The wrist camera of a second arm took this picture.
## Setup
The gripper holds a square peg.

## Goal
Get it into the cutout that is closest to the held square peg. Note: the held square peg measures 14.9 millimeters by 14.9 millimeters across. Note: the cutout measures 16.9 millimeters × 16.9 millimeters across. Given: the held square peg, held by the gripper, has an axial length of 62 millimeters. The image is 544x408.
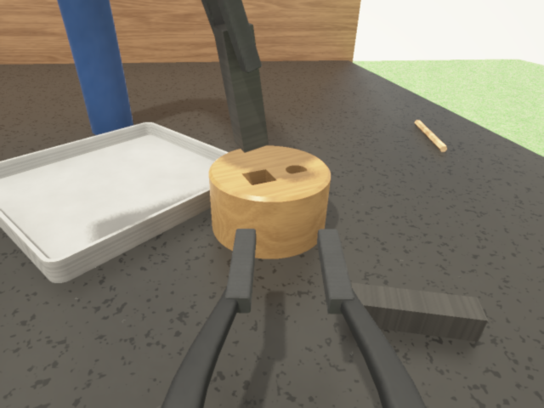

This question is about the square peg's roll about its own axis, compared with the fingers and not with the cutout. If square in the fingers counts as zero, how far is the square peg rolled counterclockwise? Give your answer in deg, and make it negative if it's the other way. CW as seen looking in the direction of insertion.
-1

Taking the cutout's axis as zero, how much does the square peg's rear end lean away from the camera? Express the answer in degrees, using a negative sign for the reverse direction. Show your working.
If it were straight, the square peg would be seen about 68° from end-on
It's seen about 63° from end-on
Its rear end leans 68 - 63 = 5° towards the camera, so its lower end points away from the camera
Final answer: -5

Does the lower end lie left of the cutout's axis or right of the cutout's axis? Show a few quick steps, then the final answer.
Lower end at (251, 143), cutout at (259, 177)
Gap along the axis ≈ 24.9 mm
Pushed straight in, it lands at (251, 182)
Its miss has a component of 7.5 px left
Scale that way ≈ 1.63 px/mm
Offset = 7.5 / 1.63 = 4.6 mm
Final answer: left

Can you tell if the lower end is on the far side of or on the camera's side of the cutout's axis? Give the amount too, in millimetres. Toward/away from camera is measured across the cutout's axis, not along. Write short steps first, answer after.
Lower end at (251, 143), cutout at (259, 177)
Gap along the axis ≈ 24.9 mm
Pushed straight in, it lands at (251, 182)
Its miss has a component of 5.4 px towards the camera
Scale that way ≈ 0.76 px/mm
Offset = 5.4 / 0.76 = 7.1 mm
Final answer: camera's side, 7.1 mm

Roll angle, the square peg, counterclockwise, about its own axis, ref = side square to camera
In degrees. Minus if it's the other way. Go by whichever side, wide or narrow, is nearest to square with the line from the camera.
19

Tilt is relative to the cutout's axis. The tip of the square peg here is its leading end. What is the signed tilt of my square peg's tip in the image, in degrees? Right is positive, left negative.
8°

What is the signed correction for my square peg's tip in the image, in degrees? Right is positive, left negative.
-8°
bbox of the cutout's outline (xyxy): [241, 169, 277, 185]
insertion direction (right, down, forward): [-0.02, 0.85, 0.52]
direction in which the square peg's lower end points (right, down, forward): [0.11, 0.79, 0.60]
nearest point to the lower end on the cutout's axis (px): (259, 139)
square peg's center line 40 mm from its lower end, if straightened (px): (251, 70)
